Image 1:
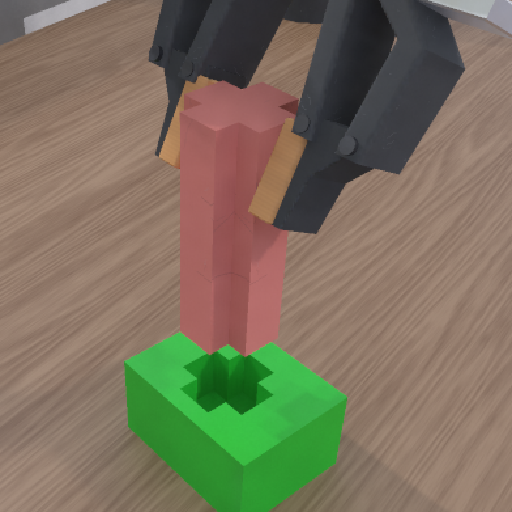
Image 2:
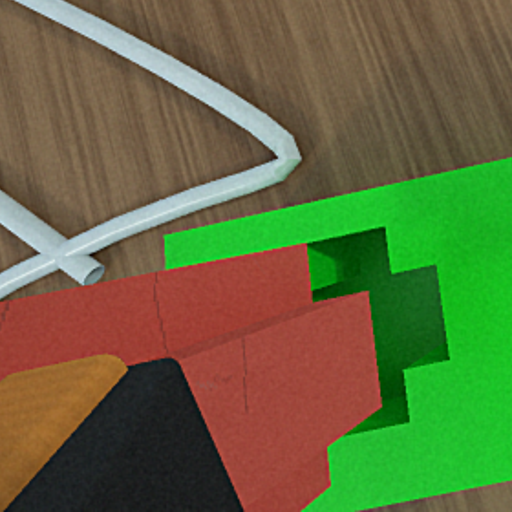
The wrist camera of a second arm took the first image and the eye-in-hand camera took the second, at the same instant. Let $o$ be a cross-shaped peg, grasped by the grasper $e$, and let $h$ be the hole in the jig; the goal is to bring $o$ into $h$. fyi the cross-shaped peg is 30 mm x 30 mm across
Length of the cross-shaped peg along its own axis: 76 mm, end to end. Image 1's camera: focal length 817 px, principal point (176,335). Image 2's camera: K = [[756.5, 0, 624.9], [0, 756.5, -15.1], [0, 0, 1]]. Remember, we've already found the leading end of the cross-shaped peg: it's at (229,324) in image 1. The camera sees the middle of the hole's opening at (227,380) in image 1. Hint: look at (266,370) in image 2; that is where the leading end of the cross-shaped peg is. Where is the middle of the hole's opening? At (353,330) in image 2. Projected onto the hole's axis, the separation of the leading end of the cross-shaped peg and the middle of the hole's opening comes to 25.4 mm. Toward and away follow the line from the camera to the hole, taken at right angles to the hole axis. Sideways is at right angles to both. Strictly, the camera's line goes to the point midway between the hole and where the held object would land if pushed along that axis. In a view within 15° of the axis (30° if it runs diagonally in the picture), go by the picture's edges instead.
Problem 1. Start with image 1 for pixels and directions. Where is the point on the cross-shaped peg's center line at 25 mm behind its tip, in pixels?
(232,261)
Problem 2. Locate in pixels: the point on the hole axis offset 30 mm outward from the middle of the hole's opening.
(230,313)
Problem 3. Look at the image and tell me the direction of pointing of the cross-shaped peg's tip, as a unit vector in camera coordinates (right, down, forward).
[0.01, 0.76, 0.65]
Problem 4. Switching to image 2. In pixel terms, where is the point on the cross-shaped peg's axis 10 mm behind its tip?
(219,392)
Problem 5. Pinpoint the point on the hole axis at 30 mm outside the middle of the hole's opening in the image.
(246,380)
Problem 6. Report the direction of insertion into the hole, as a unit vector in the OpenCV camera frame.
[0.11, 0.23, 0.97]
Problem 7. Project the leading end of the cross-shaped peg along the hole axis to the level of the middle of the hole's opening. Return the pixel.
(354,329)
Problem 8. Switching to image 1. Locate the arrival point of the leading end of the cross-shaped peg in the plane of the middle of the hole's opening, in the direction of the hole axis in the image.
(227,380)
